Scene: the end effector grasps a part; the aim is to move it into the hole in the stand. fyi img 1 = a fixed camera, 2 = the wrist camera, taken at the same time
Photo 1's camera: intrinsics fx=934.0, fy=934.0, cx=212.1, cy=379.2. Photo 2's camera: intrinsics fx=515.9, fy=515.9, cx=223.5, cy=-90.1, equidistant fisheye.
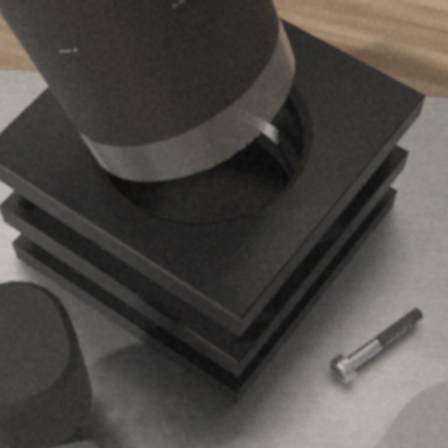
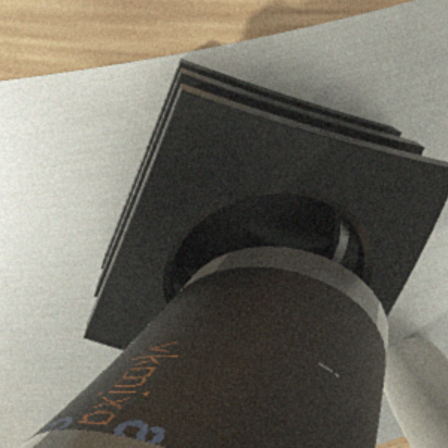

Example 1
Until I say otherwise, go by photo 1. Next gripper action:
Swing the part's back end 21° to the right and 11° nearer to the camera, pivoting on its leading end. Move the part 0.0017 m to the right and 0.0050 m further from the camera. Then guide it straight in.
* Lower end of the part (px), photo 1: (192, 104)
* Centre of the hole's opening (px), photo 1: (200, 130)
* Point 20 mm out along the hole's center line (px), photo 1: (198, 72)
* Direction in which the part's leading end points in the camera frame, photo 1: [0.37, 0.53, 0.76]
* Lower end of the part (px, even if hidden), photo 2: (281, 330)
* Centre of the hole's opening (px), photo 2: (271, 281)
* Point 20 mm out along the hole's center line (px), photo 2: (286, 325)
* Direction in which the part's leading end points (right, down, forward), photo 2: [0.32, 0.18, 0.93]
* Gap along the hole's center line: 0.0152 m
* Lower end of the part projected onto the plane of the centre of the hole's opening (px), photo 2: (270, 296)
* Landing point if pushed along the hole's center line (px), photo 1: (193, 147)
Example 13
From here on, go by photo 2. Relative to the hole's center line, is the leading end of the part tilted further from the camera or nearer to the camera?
Further
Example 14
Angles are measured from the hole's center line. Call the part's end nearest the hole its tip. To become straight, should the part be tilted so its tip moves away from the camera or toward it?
It should be tilted so its tip moves toward the camera.
